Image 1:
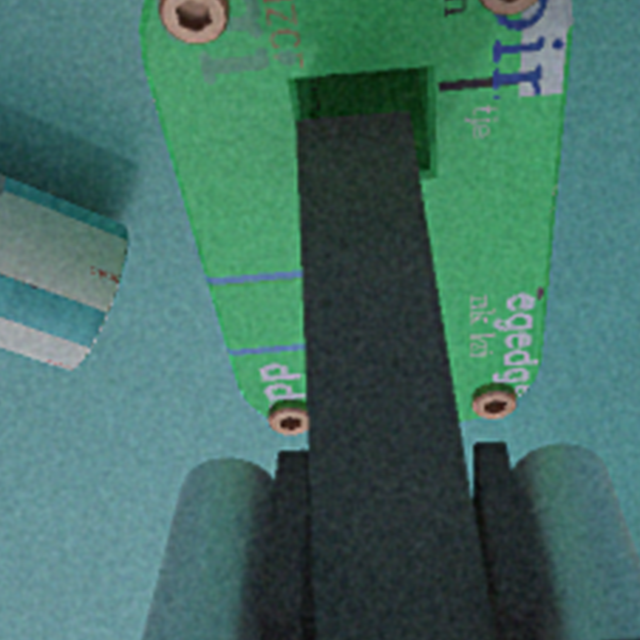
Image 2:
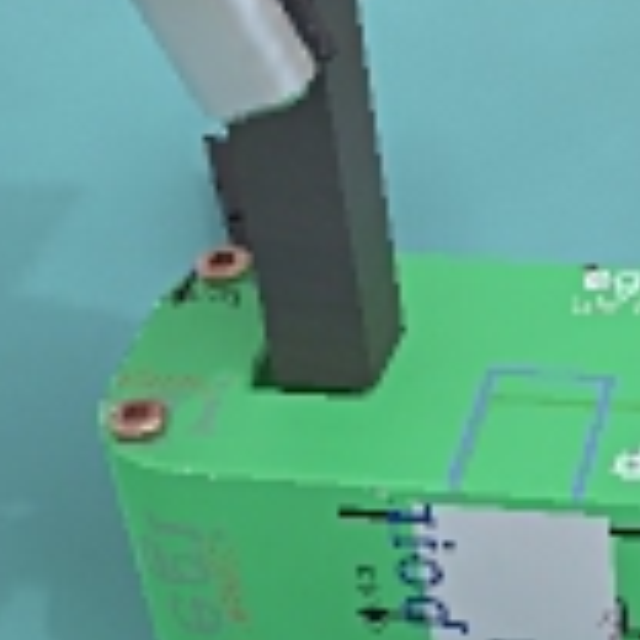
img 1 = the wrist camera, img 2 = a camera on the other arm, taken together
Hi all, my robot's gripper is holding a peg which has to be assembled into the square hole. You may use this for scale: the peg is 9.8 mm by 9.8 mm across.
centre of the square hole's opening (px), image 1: (366, 130)
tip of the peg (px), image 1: (355, 160)
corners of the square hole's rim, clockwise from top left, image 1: (294, 83), (427, 71), (431, 174), (310, 184)
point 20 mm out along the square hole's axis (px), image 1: (377, 298)
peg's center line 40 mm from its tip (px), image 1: (395, 569)
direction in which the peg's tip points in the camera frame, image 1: [-0.07, -0.76, 0.64]
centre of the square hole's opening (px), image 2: (320, 353)
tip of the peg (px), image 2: (341, 356)
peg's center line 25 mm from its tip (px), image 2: (303, 128)
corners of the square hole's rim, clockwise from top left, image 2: (281, 315), (391, 322), (360, 393), (246, 386)
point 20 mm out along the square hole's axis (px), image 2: (287, 179)
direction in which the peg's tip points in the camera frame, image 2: [0.02, 0.80, 0.59]
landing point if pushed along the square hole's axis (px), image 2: (342, 363)
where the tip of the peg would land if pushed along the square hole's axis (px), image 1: (355, 154)
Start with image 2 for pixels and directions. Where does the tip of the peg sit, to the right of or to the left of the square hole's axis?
right
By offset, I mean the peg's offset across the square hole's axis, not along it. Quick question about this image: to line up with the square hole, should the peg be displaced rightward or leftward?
It should be displaced leftward.
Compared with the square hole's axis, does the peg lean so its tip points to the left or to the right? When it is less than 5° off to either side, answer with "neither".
neither
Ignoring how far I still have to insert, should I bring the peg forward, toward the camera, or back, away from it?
I should bring it back.
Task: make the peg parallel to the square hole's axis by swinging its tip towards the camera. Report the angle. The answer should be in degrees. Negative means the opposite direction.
-1.5
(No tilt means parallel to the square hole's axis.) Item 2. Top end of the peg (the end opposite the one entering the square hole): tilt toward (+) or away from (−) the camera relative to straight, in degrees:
-1.5°
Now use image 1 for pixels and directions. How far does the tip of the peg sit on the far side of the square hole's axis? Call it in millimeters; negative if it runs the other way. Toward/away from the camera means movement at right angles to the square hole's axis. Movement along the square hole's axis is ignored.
+3
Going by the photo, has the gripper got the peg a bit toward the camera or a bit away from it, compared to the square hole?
A bit away from the camera, 3 mm.
